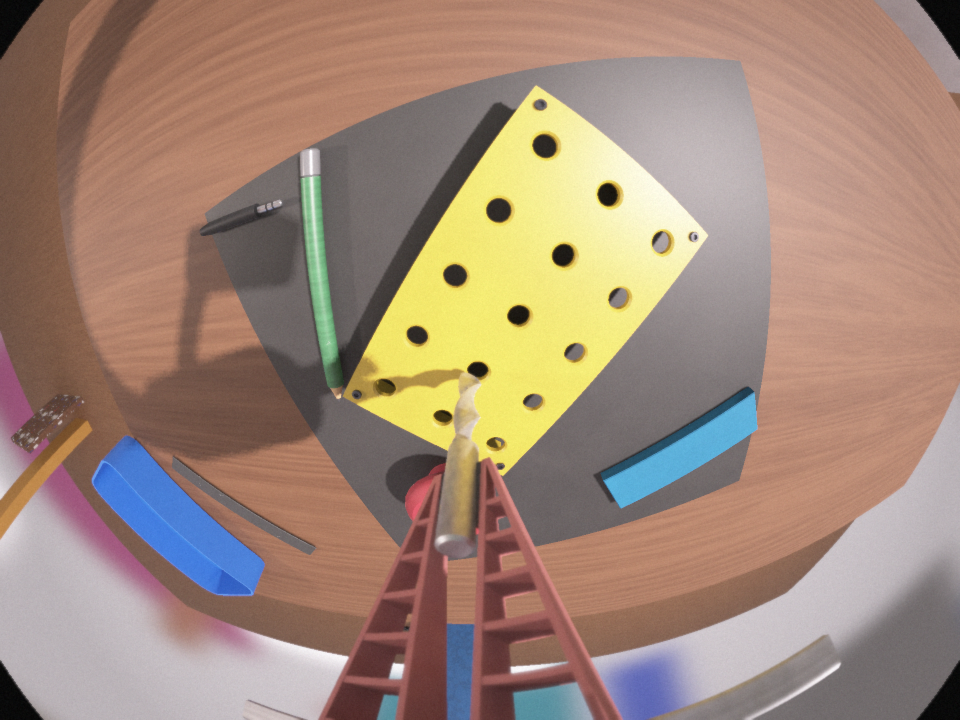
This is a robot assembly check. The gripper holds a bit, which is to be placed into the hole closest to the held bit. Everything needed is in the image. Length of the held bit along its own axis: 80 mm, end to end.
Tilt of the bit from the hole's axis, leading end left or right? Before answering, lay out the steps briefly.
Leading end at (470, 379)
50 mm back along its center line: (462, 462)
If it were straight, that would be at (467, 468)
The difference has a component of 4.9 px left
At about 3.52 px/mm, that's 4.9 / 3.52 = 1.4 mm
Its tail end leans asin(1.4 / 50) = 2° that way, so its leading end points right
Answer: Right
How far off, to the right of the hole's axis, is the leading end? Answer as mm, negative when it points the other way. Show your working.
Leading end at (470, 379), hole at (477, 372)
Gap along the axis ≈ 5.6 mm
Pushed straight in, it lands at (470, 372)
Its miss has a component of 7.2 px left
Scale that way ≈ 2.4 px/mm
Offset = 7.2 / 2.4 = 3.0 mm
Answer: -3.0
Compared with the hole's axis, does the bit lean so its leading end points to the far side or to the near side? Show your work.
If it were straight, the bit would be seen about 31° from end-on
It's seen about 28° from end-on
Its tail end leans 31 - 28 = 3° to the near side, so its leading end points to the far side
Answer: Far side
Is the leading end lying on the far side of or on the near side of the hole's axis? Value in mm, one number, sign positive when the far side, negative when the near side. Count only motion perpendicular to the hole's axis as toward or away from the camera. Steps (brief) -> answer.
Leading end at (470, 379), hole at (477, 372)
Gap along the axis ≈ 5.6 mm
Pushed straight in, it lands at (470, 372)
Its miss has a component of 0.0 px to the near side
Scale that way ≈ 2.09 px/mm
Offset = 0.0 / 2.09 = 0.0 mm
Answer: 0.0
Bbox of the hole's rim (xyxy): [466, 362, 488, 381]
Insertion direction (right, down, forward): [-0.01, -0.46, 0.89]
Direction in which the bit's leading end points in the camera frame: [0.02, -0.42, 0.91]
